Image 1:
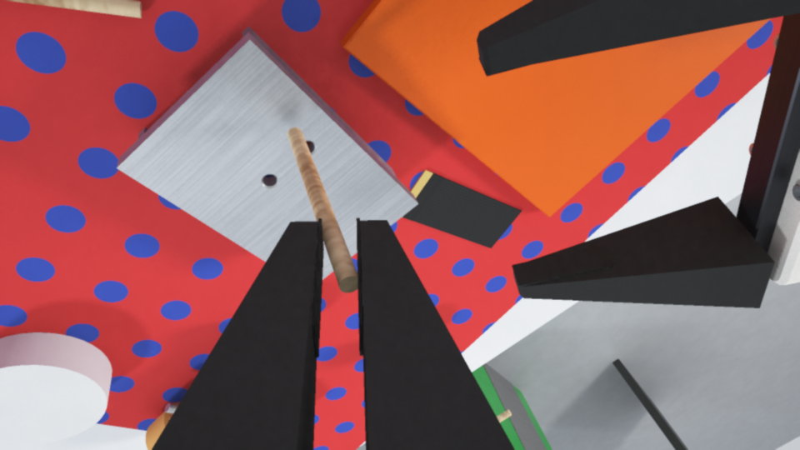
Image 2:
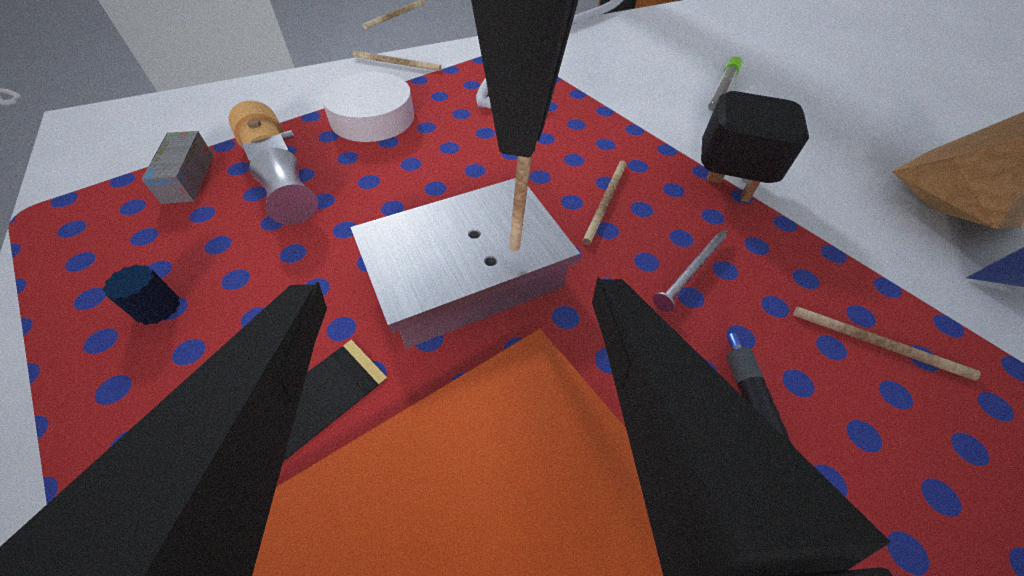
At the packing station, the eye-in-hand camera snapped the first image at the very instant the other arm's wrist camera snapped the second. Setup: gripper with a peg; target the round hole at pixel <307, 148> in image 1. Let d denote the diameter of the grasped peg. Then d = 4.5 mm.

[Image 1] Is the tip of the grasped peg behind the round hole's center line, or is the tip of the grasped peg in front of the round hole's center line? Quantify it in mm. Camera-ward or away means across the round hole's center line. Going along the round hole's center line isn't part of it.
9.6 mm in front
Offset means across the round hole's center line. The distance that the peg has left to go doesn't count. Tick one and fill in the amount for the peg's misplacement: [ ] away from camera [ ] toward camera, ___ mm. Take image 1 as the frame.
Toward camera, 9.6 mm
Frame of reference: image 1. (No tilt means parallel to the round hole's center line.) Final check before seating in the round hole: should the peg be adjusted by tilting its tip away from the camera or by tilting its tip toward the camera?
It should be adjusted by tilting its tip 2° toward the camera.
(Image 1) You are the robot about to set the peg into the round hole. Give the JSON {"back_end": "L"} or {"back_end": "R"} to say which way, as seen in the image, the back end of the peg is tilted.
{"back_end": "R"}
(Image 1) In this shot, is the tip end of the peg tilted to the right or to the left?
It's tilted to the left.
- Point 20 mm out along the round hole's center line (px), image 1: (317, 181)
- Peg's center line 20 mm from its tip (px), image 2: (518, 212)
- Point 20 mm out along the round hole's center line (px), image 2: (490, 226)
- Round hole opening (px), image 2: (490, 260)
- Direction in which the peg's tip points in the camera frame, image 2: [-0.07, 0.57, 0.82]
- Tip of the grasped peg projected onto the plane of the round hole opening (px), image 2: (514, 257)
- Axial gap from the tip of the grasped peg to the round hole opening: 6.2 mm
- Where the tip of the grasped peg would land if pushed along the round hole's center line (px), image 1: (292, 124)
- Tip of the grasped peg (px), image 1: (294, 134)
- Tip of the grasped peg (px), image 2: (514, 247)
